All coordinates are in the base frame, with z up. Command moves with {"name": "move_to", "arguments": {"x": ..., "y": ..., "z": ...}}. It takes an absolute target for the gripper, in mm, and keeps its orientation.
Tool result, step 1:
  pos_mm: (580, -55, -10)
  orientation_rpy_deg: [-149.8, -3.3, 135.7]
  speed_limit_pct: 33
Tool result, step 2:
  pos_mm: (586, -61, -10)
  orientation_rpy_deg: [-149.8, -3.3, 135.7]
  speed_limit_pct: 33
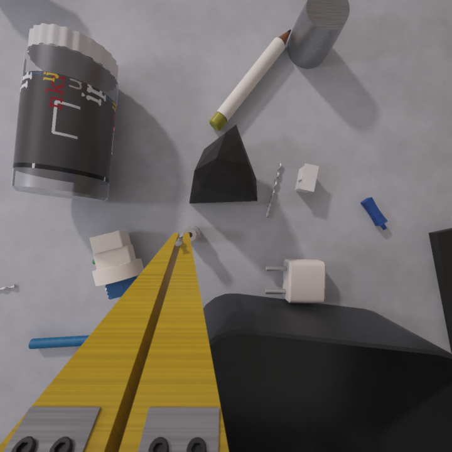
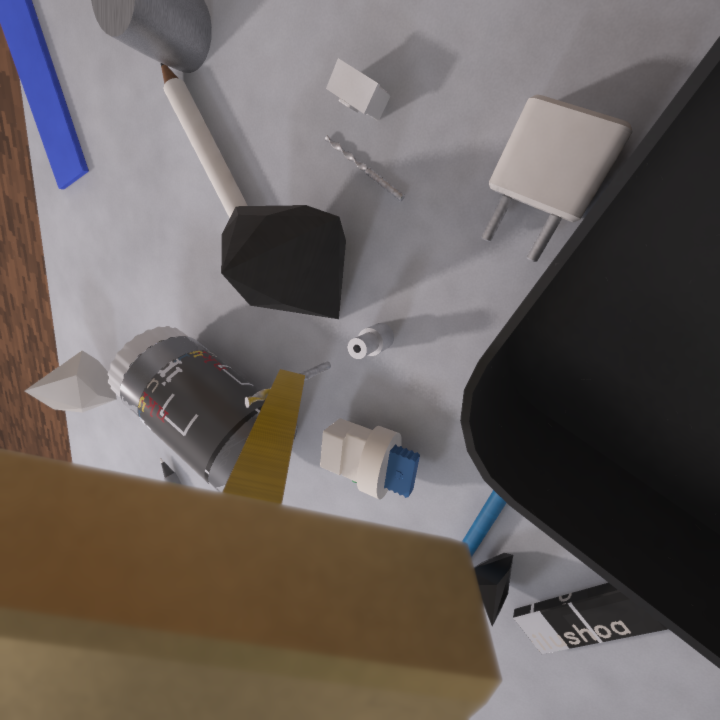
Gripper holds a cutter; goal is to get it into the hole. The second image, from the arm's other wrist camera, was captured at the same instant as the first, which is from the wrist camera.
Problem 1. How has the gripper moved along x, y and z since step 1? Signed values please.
(6, -6, 0)

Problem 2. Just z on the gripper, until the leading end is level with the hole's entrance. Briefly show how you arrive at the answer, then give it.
Now at (586, -61, -10)
Move by (0, 0, -23)
x: 586 + 0 = 586
y: -61 + 0 = -61
z: -10 - 23 = -33
=> {"name": "move_to", "arguments": {"x": 586, "y": -61, "z": -33}}

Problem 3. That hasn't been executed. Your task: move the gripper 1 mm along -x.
{"name": "move_to", "arguments": {"x": 585, "y": -61, "z": -10}}

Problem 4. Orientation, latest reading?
[-149.8, -3.3, 135.7]
